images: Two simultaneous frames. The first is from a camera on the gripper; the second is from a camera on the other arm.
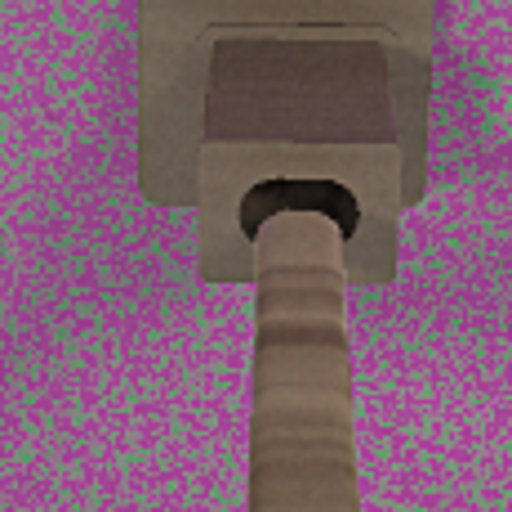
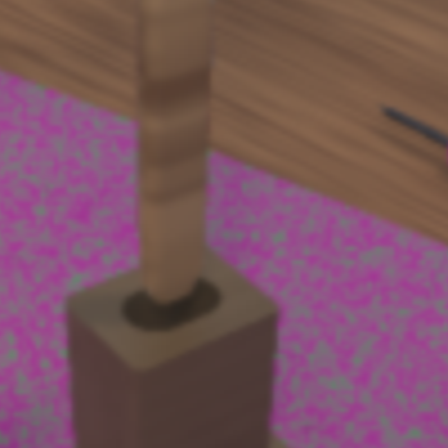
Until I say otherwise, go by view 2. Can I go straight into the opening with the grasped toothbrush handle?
Yes. It's lined up and straight, so guide it straight in.
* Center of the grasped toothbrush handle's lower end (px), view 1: (299, 221)
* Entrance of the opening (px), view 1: (298, 214)
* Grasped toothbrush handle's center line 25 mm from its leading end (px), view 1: (300, 323)
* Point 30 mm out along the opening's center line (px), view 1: (301, 338)
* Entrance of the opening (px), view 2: (171, 303)
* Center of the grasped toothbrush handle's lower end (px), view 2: (171, 292)
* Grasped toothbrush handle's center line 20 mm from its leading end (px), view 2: (173, 164)
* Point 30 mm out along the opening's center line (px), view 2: (174, 106)
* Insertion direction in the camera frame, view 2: [-0.06, 0.74, 0.67]
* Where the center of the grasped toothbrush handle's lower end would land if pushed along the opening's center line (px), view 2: (171, 303)
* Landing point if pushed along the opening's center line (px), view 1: (298, 214)
